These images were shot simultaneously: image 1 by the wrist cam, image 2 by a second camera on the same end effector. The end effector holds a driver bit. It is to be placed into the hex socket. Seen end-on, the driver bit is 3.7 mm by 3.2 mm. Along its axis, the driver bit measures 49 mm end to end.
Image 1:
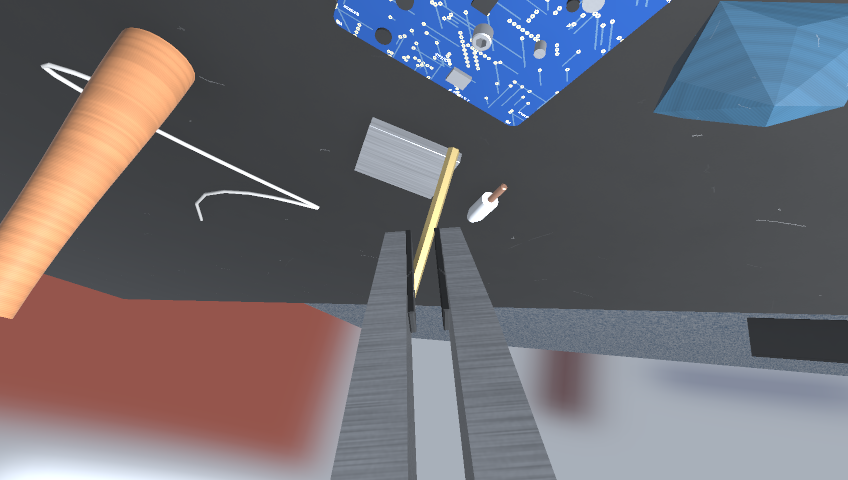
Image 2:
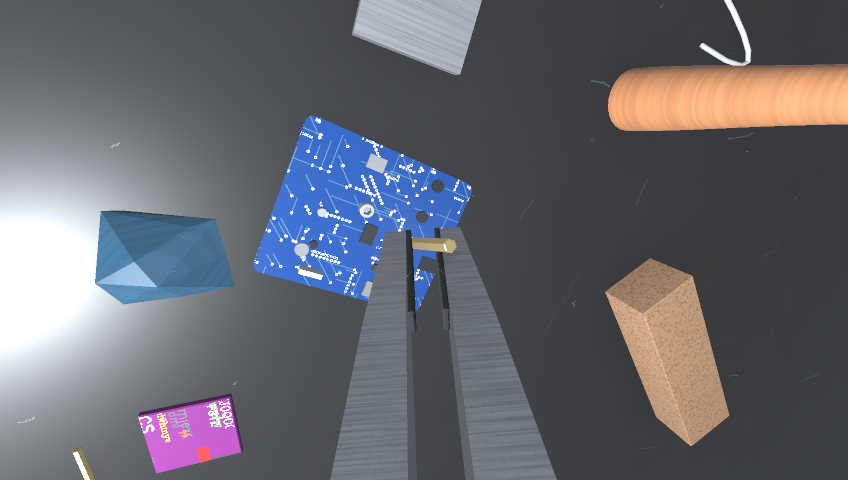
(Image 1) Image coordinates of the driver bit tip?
(454, 149)
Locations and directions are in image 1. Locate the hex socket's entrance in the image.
(481, 42)
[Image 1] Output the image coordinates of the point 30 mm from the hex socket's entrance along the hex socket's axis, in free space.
(466, 107)
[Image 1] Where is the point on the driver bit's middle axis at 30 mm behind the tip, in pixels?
(425, 244)
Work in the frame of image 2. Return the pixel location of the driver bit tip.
(392, 241)
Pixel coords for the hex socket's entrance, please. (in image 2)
(367, 211)
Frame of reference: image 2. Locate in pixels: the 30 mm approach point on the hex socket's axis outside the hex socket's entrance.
(380, 229)
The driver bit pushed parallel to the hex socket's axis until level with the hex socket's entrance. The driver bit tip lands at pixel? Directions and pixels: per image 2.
(369, 210)
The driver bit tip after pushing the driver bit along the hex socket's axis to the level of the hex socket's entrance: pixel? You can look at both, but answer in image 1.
(478, 42)
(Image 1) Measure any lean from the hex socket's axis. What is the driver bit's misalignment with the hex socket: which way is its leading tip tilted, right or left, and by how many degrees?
Right, 3.8 degrees
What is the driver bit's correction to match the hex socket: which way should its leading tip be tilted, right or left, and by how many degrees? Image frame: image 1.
Left, 3.8 degrees
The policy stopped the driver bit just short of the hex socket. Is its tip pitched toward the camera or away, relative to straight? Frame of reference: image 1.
Its tip is pitched toward the camera.
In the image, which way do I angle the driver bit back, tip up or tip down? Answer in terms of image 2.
Tip up
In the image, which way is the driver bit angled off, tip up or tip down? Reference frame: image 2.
Tip down
